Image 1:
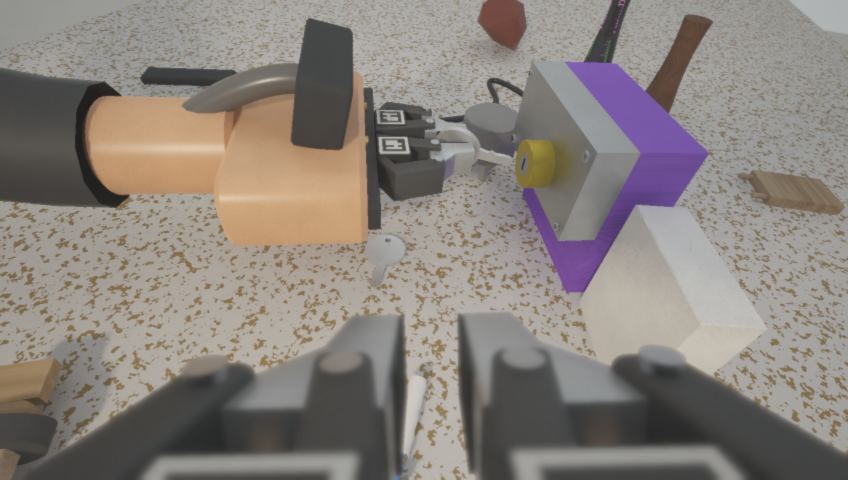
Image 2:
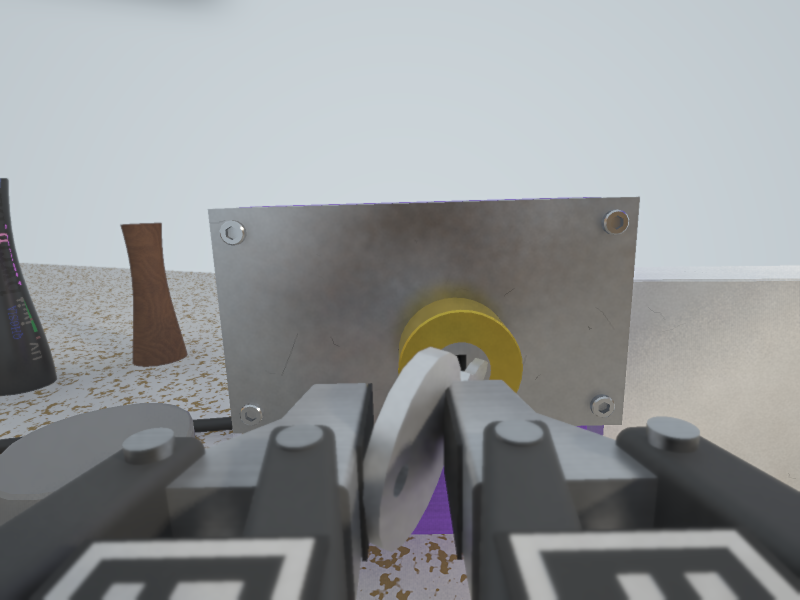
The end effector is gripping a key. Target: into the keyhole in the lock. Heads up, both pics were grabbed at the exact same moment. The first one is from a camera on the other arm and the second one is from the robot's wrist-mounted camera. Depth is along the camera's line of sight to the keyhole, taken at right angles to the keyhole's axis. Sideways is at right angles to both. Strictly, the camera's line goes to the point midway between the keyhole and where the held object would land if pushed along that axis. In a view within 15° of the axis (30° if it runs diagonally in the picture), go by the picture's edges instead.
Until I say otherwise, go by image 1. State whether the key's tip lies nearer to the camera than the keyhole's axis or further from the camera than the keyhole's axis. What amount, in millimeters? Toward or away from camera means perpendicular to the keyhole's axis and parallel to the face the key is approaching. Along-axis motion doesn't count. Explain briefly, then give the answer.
Image 1: leading end at (512, 161), keyhole at (523, 164)
Image 2: leading end at (482, 365), keyhole at (460, 371)
Let g be the gap along the axis, d the offset away from image 1's camera, and s the offset downward in image 1
s ≈ -1.5 mm
In image 1 it looks 5.8 mm out along the axis: 0.93 g + 0.37 d = 5.8
In image 2 it looks 4.4 mm across the axis (right is positive): -0.95 d + 0.3 s = 4.4
Solving: g = 8.3 mm, d = -5.1 mm
Answer: nearer, 5.1 mm

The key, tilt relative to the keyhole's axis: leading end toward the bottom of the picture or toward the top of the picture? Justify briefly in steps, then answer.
Leading end at (512, 161)
20 mm back along its center line: (477, 152)
If it were straight, that would be at (477, 161)
The difference has a component of 8.9 px toward the top of the picture
At about 1.84 px/mm, that's 8.9 / 1.84 = 4.8 mm
Its tail end leans asin(4.8 / 20) = 14° that way, so its leading end points toward the bottom of the picture
Answer: down

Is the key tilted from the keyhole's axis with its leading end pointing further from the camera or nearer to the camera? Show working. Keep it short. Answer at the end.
If it were straight, the key would be seen about 70° from end-on
It's seen about 91° from end-on
Its tail end leans 91 - 70 = 21° further from the camera, so its leading end points nearer to the camera
Answer: nearer

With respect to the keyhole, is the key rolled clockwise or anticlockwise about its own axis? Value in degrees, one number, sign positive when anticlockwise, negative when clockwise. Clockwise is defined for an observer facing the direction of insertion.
-9

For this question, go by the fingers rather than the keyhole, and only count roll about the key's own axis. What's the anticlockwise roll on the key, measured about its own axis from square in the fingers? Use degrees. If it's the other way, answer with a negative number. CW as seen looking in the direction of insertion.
-8

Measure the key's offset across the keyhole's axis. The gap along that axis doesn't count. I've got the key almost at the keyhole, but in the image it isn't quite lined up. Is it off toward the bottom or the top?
top

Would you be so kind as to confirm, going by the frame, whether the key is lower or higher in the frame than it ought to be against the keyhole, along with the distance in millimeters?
Higher, 1.5 mm
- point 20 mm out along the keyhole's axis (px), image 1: (489, 164)
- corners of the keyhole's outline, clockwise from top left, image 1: (524, 157), (525, 159), (522, 170), (521, 168)
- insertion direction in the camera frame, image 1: [0.99, -0.03, 0.14]
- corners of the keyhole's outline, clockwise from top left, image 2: (455, 354), (466, 354), (466, 387), (455, 387)
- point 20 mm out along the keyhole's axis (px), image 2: (474, 412)
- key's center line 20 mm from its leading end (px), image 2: (447, 408)
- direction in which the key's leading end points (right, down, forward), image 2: [0.44, -0.21, 0.88]
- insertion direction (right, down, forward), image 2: [0.01, -0.21, 0.98]
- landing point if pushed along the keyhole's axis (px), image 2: (475, 352)
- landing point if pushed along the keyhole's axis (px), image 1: (527, 161)

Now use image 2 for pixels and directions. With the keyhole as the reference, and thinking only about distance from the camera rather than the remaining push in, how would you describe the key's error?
Closer to the camera than the target

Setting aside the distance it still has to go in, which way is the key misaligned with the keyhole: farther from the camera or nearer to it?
Nearer
